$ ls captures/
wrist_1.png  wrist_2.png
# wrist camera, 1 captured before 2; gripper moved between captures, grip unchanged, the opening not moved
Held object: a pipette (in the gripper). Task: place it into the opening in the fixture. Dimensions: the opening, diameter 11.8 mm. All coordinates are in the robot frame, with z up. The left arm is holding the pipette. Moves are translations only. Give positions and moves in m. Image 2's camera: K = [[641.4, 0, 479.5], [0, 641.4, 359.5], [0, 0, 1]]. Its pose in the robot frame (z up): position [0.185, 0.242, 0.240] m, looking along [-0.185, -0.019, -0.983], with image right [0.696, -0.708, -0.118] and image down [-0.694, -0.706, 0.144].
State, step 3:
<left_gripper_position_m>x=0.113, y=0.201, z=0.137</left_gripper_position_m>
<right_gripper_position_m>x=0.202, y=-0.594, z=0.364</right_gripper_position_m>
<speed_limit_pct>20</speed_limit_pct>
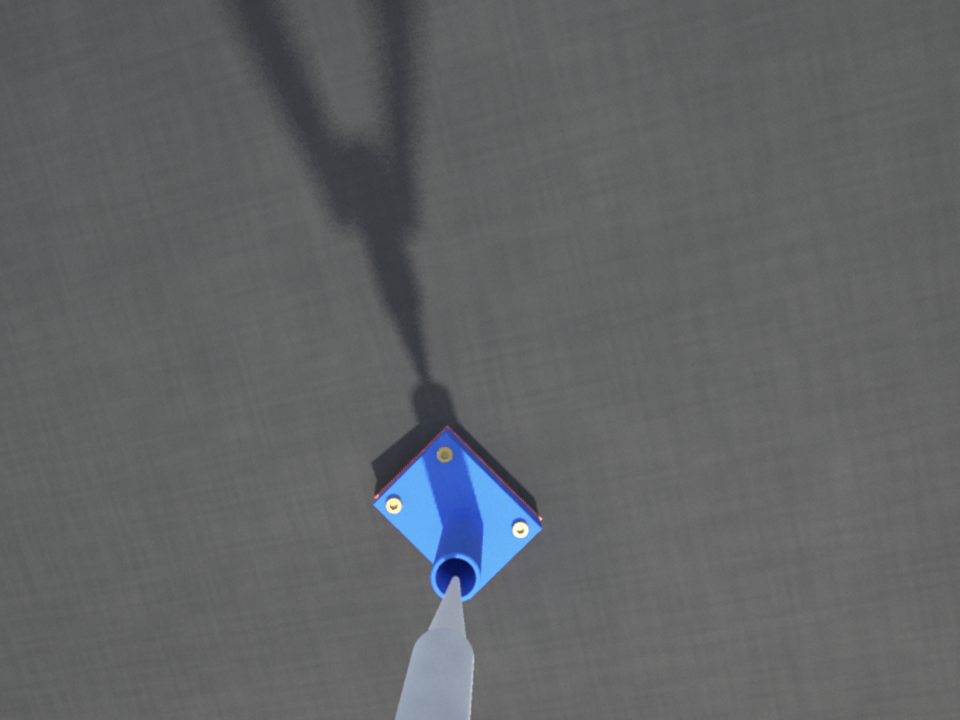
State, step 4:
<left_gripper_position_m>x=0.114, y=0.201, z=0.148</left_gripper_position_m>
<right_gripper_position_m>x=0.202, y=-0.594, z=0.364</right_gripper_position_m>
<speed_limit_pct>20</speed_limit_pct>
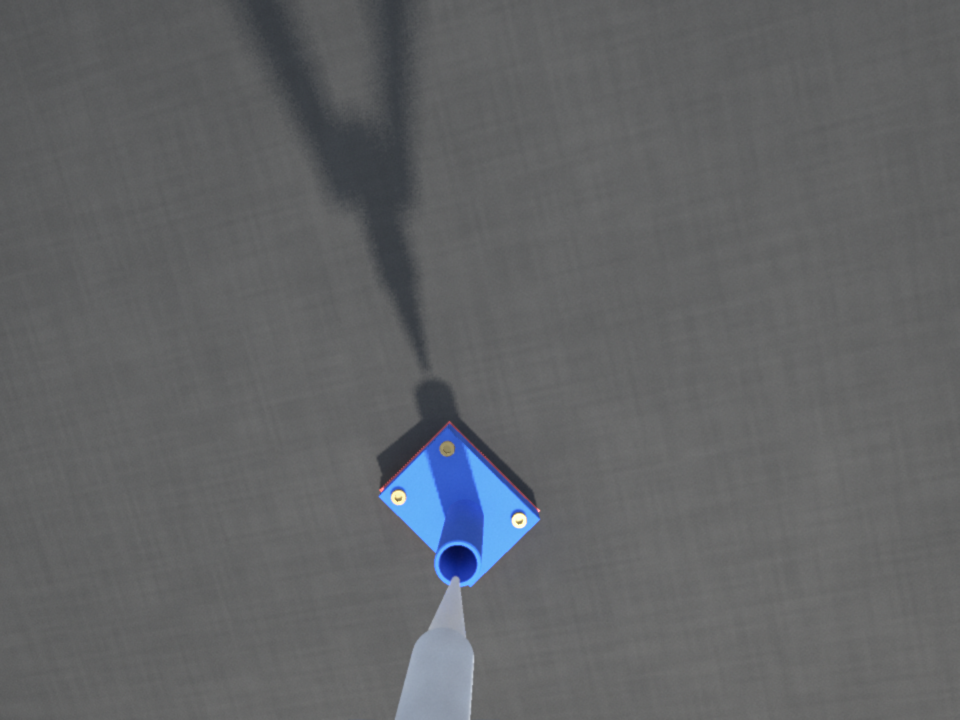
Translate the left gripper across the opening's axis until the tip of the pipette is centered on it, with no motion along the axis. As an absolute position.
x=0.114, y=0.201, z=0.148
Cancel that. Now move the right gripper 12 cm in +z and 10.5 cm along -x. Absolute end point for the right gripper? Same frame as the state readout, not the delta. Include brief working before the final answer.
Now at x=0.202, y=-0.594, z=0.364
Move by x=-0.105, y=0.000, z=0.120
x: 0.202 - 0.105 = 0.097
y: -0.594 + 0.000 = -0.594
z: 0.364 + 0.120 = 0.484
So: x=0.097, y=-0.594, z=0.484
